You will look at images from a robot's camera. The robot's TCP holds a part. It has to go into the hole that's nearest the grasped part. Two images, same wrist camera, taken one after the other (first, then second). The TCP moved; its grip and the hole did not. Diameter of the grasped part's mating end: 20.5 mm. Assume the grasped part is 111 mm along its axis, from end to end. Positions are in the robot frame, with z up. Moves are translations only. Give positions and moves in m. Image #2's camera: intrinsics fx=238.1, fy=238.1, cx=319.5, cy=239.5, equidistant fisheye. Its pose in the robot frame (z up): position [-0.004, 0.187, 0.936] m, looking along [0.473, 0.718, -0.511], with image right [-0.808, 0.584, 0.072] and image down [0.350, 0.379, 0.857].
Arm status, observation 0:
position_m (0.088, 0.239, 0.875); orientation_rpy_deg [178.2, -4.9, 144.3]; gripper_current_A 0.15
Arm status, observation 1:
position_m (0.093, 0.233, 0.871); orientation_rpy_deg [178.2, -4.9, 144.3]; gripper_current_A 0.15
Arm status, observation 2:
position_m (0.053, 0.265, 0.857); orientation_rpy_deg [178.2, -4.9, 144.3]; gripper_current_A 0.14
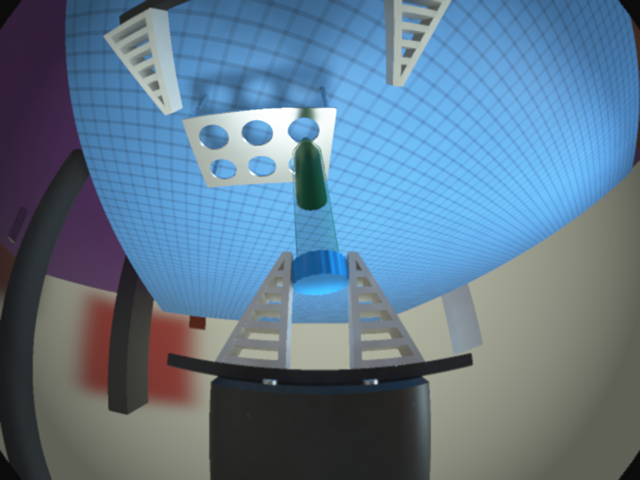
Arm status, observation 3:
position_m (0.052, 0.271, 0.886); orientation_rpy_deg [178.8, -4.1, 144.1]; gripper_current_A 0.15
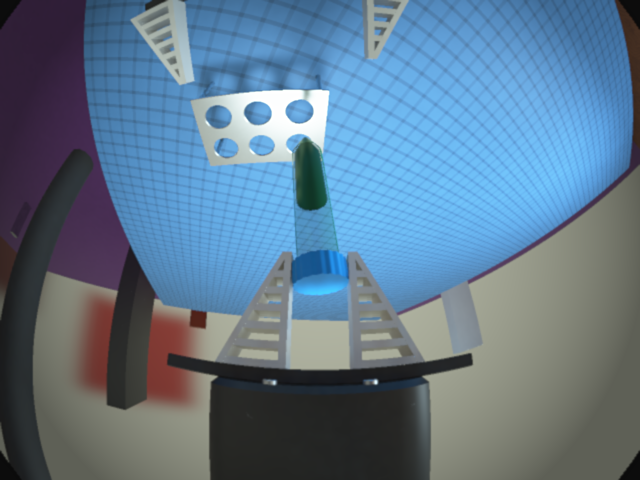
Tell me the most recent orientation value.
[178.8, -4.1, 144.1]
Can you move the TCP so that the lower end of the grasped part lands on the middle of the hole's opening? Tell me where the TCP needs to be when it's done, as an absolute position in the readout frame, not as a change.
(0.054, 0.267, 0.846)
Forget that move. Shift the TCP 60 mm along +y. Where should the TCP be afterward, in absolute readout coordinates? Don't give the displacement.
(0.052, 0.331, 0.886)
